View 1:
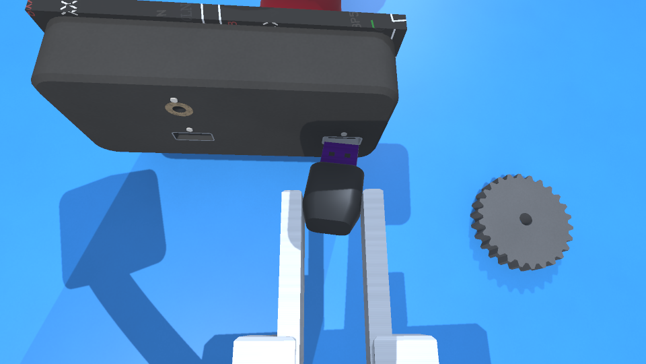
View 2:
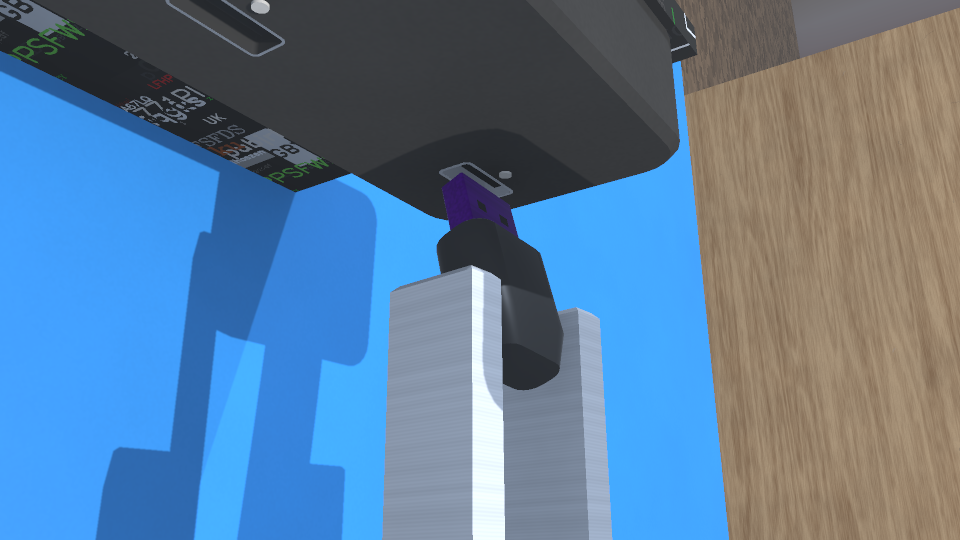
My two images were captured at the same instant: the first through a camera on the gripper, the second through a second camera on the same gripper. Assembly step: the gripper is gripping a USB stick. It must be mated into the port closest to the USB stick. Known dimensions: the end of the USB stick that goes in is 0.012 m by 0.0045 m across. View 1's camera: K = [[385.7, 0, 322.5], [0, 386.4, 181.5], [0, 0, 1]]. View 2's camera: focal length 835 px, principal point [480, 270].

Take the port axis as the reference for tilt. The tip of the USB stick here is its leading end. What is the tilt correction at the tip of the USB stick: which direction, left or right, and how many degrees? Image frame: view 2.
Right, 10°
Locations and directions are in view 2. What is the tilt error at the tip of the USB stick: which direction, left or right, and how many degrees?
Left, 10°
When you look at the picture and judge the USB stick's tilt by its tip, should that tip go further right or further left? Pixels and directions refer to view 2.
The tip should go further right.
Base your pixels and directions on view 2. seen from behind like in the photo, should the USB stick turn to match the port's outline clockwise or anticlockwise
clockwise
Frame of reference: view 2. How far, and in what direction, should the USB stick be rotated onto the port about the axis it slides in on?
6 degrees clockwise
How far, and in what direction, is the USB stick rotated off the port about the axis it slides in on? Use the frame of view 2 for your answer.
6 degrees counterclockwise
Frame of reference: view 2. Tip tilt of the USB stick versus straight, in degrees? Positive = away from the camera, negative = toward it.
+19°
